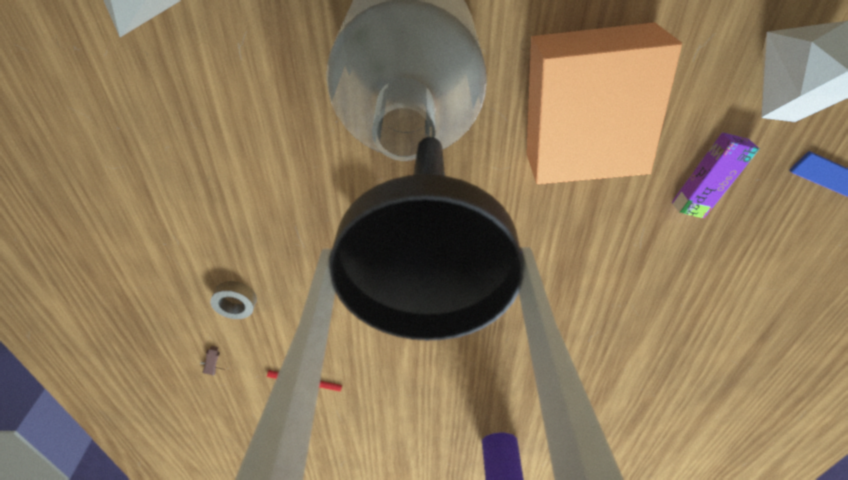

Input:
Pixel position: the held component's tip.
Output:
[429, 148]

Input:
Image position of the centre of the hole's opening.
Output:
[403, 133]

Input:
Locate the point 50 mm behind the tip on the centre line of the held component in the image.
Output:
[427, 225]

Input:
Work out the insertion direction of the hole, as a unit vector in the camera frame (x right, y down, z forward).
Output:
[0.00, -0.65, 0.76]

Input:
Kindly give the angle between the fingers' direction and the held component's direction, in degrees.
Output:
2°

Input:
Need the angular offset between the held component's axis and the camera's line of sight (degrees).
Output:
27°

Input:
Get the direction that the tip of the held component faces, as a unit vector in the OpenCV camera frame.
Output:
[0.02, -0.62, 0.78]

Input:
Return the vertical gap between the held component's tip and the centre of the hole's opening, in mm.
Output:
3 mm

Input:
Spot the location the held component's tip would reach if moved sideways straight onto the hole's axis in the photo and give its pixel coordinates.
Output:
[403, 136]

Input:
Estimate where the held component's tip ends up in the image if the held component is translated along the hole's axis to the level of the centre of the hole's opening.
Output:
[429, 144]

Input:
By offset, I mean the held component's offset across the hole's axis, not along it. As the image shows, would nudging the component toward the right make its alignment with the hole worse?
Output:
Yes

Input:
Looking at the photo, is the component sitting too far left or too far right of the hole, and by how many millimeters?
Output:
Too far right, 10 mm

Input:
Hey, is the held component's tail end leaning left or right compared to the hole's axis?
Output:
left

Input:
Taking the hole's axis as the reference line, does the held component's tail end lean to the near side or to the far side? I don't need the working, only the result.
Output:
near side

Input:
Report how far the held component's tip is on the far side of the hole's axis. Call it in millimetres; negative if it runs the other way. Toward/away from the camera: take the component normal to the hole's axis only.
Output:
+5

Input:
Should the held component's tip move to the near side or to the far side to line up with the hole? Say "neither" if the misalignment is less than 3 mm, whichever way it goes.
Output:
near side
